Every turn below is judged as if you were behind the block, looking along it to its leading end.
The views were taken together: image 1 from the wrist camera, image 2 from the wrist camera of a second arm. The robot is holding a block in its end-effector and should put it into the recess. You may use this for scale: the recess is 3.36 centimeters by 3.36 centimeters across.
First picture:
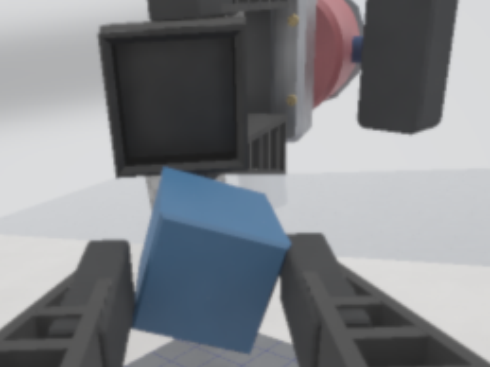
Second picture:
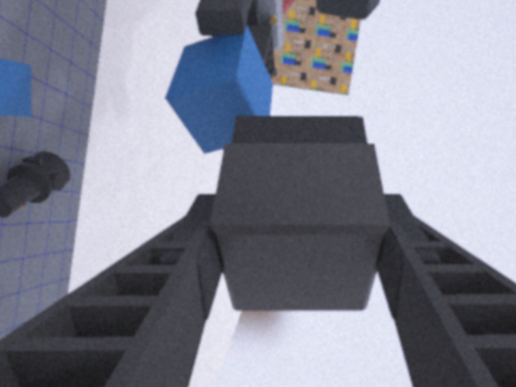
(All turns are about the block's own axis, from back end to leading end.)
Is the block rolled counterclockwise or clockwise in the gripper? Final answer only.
clockwise
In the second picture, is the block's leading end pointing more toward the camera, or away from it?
toward
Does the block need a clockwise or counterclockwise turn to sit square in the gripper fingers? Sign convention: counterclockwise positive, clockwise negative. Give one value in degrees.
18
